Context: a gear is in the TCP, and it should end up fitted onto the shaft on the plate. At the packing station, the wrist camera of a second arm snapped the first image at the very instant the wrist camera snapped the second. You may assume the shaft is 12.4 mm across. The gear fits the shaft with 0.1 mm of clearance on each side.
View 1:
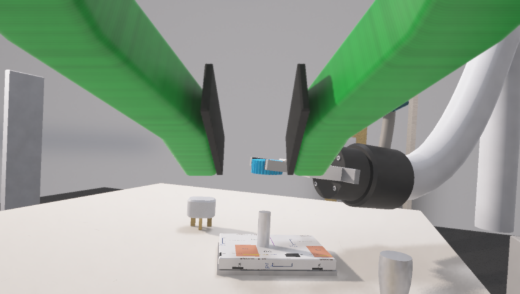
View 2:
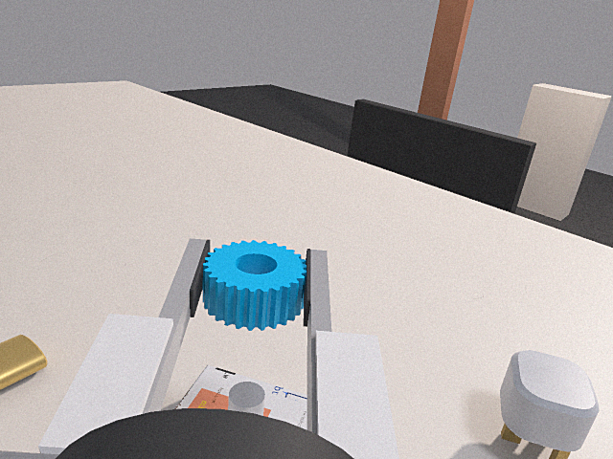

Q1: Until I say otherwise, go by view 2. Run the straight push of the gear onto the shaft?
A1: Yes. It's lined up and straight, so guide it straight on.

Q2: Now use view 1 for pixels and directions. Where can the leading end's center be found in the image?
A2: [266, 173]

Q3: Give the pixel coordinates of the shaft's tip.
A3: [264, 211]

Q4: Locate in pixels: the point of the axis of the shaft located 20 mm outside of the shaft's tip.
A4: [265, 191]

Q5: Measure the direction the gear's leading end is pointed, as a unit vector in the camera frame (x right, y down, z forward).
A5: [-0.05, 1.00, 0.03]

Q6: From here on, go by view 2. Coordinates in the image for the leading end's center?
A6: [253, 300]

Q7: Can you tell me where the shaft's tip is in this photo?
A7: [247, 394]

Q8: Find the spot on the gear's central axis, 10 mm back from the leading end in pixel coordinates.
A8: [255, 272]

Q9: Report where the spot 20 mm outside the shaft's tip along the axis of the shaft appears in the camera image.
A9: [250, 347]

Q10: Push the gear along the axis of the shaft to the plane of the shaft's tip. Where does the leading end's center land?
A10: [247, 394]

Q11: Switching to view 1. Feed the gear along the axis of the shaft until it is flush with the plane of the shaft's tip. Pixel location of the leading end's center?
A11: [264, 211]

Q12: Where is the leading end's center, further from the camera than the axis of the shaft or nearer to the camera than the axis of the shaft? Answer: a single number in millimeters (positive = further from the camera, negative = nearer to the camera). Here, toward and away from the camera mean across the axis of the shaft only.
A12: 0.0
